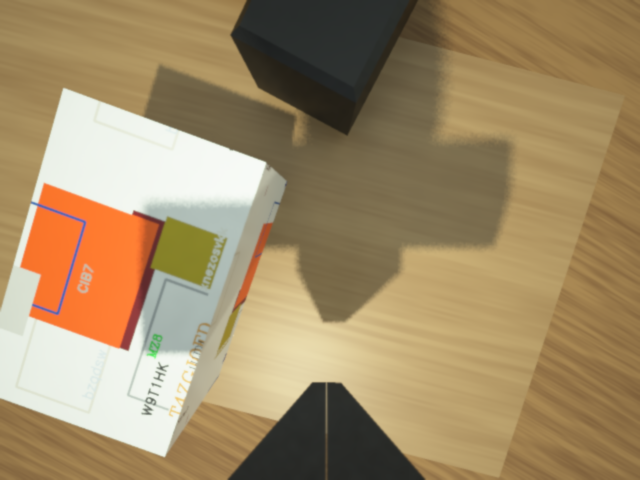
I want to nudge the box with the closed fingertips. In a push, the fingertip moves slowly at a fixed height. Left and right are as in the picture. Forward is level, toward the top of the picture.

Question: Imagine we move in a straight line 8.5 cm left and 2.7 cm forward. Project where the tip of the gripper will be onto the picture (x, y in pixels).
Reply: (110, 327)

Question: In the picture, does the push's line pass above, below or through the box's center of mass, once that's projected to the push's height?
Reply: Below it

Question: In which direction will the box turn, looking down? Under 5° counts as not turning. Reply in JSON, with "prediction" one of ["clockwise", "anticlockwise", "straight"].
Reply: {"prediction": "clockwise"}

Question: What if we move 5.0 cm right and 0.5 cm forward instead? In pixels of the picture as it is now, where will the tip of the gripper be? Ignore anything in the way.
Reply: (455, 385)

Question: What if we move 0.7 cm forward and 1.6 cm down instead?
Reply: (326, 360)

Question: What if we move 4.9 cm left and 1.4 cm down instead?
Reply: (215, 377)
